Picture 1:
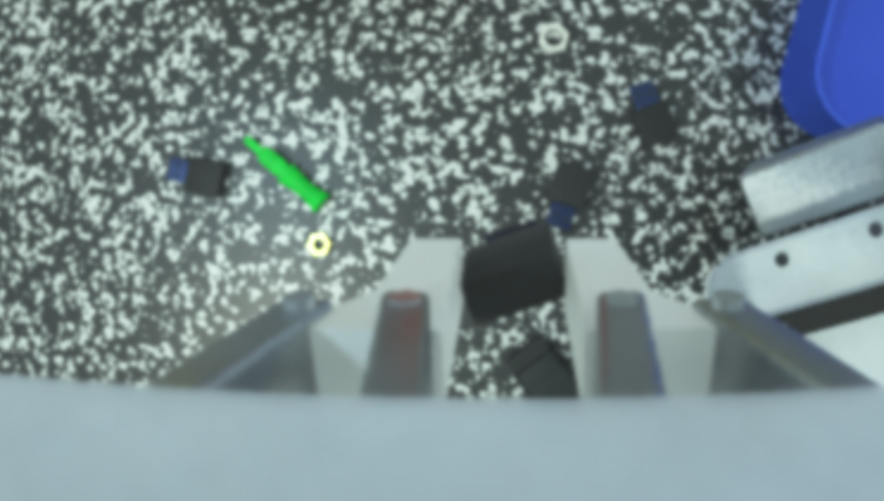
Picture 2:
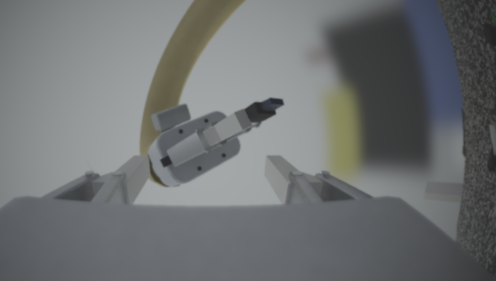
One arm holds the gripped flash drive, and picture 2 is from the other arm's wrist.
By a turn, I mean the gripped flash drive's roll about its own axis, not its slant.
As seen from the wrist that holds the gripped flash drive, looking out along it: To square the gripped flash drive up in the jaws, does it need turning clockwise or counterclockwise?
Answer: clockwise
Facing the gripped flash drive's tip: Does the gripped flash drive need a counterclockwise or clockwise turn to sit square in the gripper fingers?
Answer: counterclockwise
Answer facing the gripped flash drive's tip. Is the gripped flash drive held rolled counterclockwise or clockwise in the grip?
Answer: clockwise
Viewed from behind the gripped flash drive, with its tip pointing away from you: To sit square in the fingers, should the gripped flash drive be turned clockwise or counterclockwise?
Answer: clockwise
